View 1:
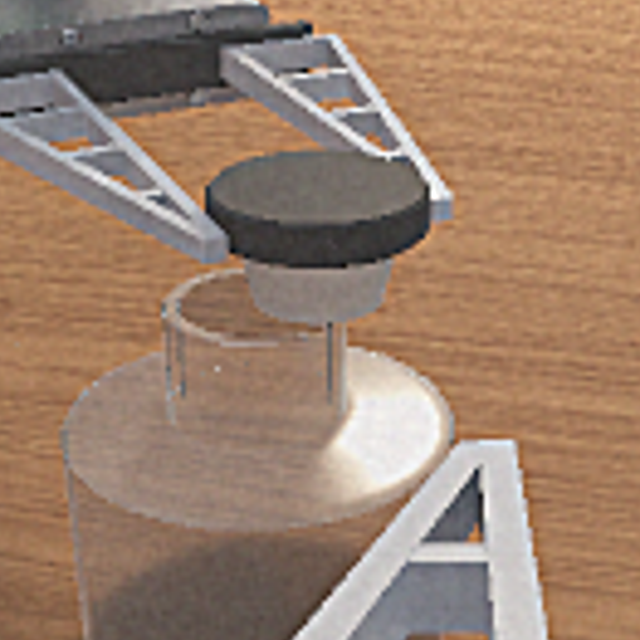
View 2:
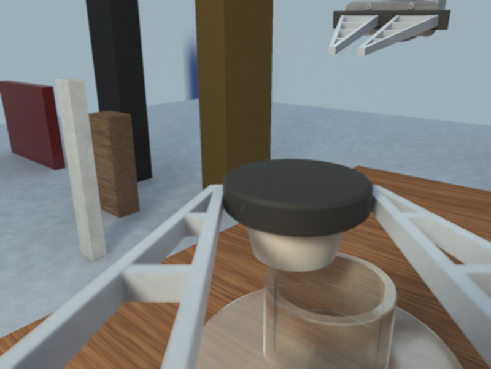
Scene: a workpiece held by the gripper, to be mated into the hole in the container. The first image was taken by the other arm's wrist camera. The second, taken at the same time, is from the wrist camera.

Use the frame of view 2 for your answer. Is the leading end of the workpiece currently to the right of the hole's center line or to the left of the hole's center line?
left

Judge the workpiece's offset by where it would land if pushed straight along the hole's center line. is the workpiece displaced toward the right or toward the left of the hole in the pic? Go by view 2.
toward the left

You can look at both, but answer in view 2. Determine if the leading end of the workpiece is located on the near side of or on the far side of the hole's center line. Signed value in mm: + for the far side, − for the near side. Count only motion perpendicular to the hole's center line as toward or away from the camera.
9.6
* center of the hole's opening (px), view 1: (253, 302)
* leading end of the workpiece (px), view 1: (318, 296)
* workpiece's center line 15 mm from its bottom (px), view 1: (317, 225)
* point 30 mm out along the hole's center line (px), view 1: (250, 161)
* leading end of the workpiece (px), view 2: (293, 249)
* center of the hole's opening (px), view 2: (328, 281)
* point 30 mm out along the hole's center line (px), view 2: (336, 182)
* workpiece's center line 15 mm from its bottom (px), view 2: (295, 204)
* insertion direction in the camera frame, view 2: [0.00, 0.95, 0.32]
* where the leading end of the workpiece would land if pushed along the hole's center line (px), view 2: (293, 261)
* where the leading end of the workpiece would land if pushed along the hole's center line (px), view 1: (318, 315)
